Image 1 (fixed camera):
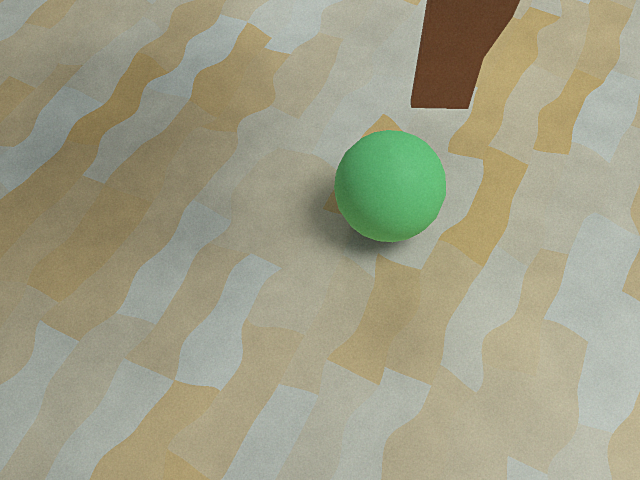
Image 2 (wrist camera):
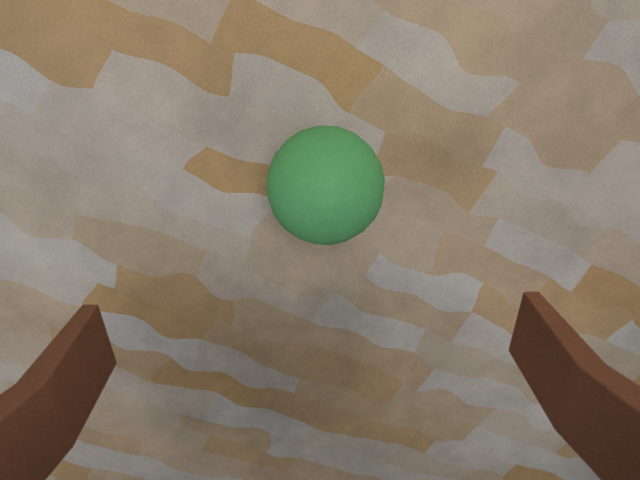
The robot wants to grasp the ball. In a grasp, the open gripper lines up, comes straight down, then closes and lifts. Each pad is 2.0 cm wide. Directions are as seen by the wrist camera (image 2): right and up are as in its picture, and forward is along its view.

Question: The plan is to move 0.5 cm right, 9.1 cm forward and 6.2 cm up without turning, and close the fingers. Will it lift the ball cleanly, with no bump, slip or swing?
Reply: Yes

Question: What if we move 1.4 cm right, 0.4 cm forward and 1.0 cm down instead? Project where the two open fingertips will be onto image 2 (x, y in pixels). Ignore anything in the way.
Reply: (166, 369) and (560, 357)

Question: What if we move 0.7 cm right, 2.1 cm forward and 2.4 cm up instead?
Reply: (162, 241) and (506, 232)

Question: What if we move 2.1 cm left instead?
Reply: (28, 335) and (437, 322)

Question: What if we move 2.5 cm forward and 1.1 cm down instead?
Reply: (146, 351) and (481, 341)

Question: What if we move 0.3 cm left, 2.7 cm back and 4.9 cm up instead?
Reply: (26, 113) and (562, 102)

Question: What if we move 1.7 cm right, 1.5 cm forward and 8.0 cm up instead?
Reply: (191, 50) and (550, 43)
